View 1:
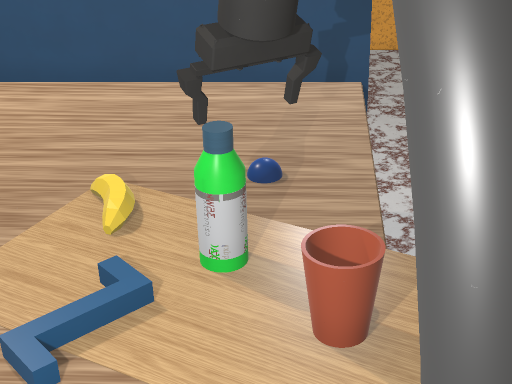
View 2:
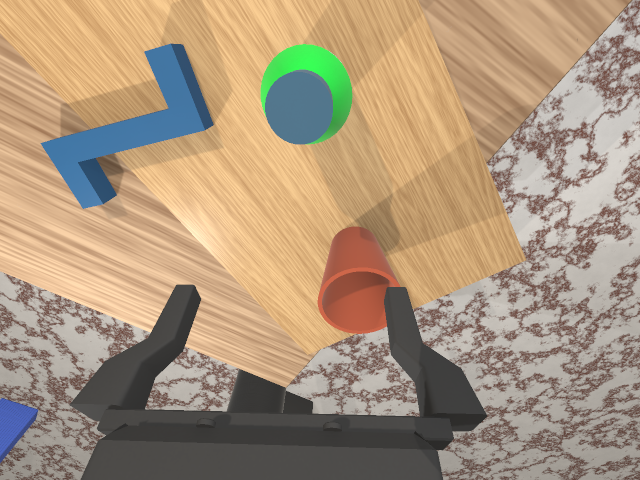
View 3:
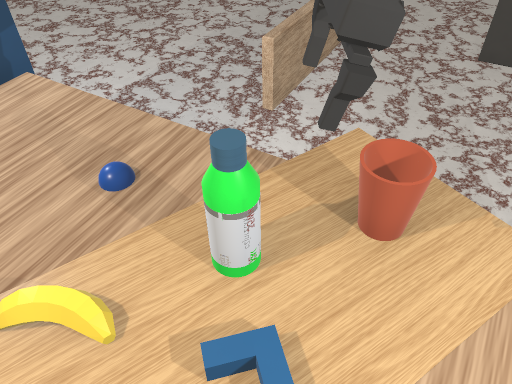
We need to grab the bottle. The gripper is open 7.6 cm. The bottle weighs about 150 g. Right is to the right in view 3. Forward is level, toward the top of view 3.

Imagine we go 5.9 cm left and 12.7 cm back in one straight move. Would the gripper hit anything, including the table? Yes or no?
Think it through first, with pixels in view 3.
Path of the gripper's tip: (317, 92) to (221, 229)
Height above the table: 18.2 cm to 18.2 cm
Nothing is in the way.
Answer: No
